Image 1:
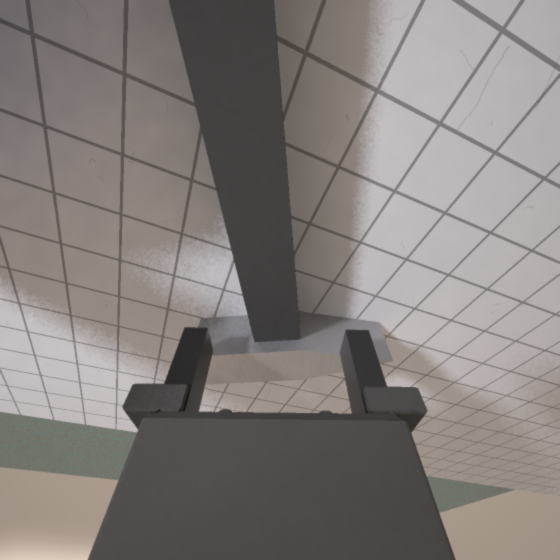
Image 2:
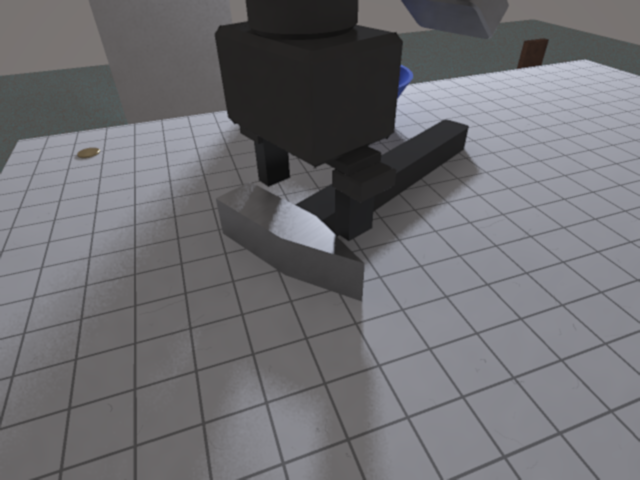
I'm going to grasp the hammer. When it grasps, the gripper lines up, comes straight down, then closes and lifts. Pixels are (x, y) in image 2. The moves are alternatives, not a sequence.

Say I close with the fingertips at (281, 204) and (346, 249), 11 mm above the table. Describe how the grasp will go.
It's held firmly, and lifts cleanly.

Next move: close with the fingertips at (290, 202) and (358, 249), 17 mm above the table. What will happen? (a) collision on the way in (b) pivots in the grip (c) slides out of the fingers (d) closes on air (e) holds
e

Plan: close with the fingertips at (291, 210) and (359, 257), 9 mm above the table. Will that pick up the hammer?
Yes
